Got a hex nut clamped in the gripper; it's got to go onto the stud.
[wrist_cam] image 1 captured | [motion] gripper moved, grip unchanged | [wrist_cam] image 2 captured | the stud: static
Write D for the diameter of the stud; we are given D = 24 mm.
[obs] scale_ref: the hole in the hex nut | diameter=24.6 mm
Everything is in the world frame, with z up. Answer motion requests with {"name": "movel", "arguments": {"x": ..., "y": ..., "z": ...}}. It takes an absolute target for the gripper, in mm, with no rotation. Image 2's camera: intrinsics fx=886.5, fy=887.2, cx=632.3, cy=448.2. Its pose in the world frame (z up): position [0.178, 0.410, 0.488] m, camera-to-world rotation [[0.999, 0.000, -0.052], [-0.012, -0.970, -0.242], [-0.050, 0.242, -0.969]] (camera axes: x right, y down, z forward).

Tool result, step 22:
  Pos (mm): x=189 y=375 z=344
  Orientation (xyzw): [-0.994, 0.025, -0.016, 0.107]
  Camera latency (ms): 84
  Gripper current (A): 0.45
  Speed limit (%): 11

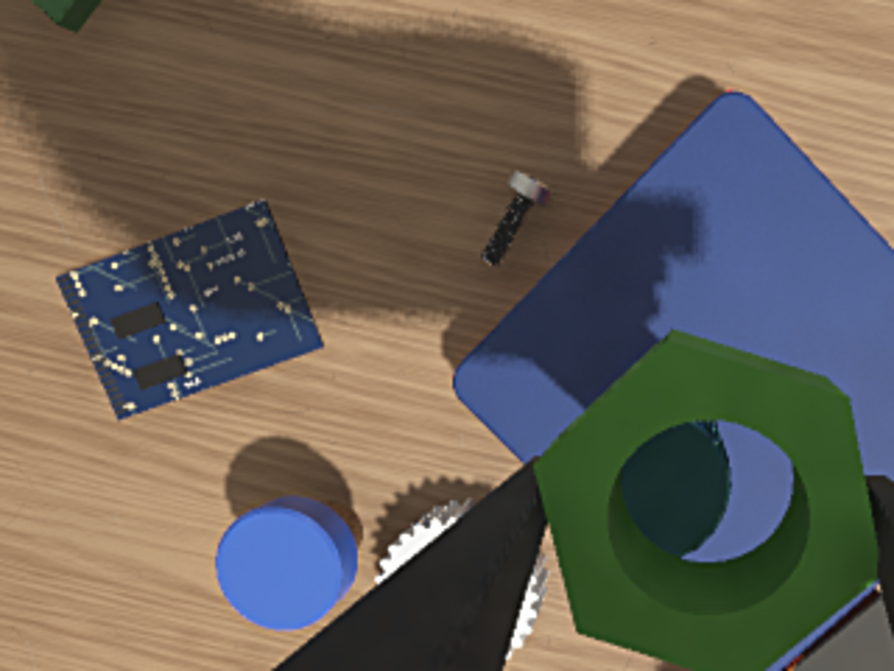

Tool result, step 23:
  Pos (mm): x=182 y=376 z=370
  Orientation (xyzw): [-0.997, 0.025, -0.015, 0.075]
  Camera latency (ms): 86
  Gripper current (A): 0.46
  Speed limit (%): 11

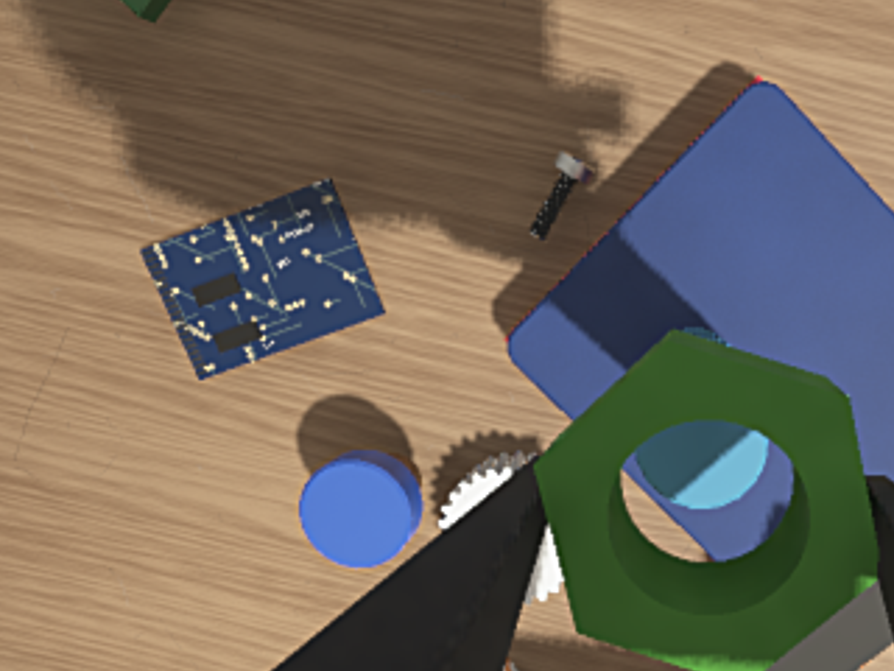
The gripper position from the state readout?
x=182 y=376 z=370

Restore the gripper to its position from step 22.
{"name": "movel", "arguments": {"x": 189, "y": 375, "z": 344}}

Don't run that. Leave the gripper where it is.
{"name": "movel", "arguments": {"x": 182, "y": 376, "z": 370}}
